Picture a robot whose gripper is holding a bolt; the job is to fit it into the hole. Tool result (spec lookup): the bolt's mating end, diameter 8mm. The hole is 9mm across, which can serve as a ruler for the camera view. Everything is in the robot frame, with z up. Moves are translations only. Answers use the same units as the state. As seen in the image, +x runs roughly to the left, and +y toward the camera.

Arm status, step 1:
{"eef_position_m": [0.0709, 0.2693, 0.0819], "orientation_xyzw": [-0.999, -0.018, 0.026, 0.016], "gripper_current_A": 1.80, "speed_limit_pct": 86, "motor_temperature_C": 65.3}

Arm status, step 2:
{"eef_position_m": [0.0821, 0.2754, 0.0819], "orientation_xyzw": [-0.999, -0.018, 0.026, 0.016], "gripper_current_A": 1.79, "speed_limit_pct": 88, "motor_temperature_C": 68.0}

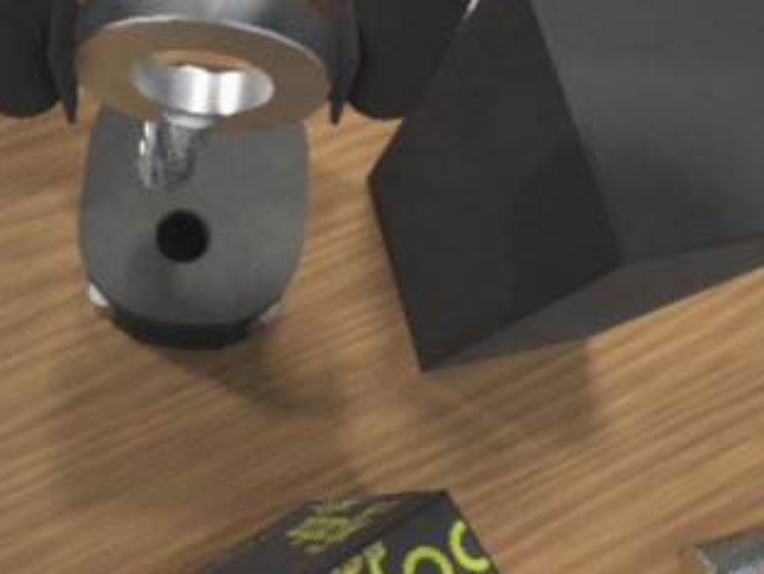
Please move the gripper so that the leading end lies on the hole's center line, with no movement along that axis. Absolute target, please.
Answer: [0.0785, 0.2773, 0.0819]
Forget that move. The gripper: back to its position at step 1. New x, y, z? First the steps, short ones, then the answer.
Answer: Now at [0.0821, 0.2754, 0.0819]
Move by [-0.0112, -0.0061, 0.0000]
x: 0.0821 - 0.0112 = 0.0709
y: 0.2754 - 0.0061 = 0.2693
z: 0.0819 + 0.0000 = 0.0819
Answer: [0.0709, 0.2693, 0.0819]
